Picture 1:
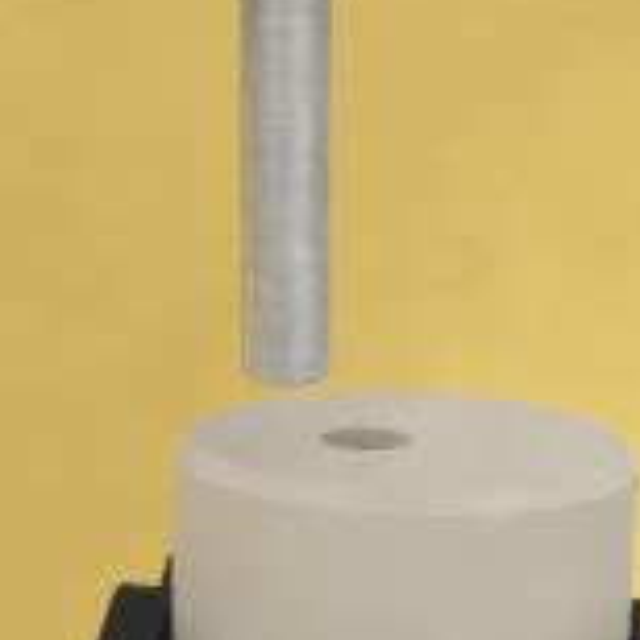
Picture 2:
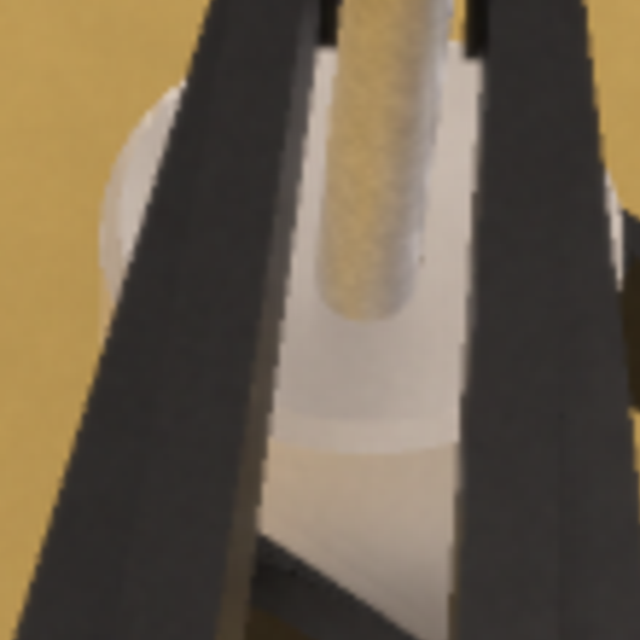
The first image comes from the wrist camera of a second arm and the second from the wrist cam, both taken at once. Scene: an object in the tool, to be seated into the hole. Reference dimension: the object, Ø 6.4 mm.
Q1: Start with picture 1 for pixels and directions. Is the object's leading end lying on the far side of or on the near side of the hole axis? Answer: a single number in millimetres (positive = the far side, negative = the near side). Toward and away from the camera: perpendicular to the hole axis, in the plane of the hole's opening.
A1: -1.5

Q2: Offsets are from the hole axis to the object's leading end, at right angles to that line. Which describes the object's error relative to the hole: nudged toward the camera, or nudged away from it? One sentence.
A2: It's nudged toward the camera.

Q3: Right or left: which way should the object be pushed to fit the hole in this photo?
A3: It should be pushed to the right.

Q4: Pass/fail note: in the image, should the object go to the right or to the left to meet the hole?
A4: To the right

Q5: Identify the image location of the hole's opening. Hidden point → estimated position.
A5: x=366, y=438

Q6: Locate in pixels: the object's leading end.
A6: x=285, y=377

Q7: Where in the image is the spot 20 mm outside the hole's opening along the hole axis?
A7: x=375, y=166

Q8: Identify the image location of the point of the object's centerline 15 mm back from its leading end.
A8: x=285, y=170

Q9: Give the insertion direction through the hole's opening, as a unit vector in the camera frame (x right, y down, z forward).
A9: [-0.04, 0.97, 0.24]

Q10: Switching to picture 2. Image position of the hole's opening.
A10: x=368, y=250

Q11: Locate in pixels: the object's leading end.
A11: x=364, y=281

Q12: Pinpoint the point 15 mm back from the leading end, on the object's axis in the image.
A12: x=383, y=120

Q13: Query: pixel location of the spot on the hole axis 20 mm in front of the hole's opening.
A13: x=381, y=31

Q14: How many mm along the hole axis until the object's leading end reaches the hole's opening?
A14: 4.7 mm

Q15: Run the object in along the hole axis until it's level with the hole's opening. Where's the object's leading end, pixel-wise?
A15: x=361, y=331

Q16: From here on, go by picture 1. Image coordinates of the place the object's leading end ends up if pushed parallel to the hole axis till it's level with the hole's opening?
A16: x=284, y=441

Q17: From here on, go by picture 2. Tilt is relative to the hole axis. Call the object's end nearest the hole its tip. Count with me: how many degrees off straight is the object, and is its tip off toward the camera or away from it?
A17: 2 degrees, away from the camera.

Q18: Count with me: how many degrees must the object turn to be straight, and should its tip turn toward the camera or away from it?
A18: 2 degrees, toward the camera.
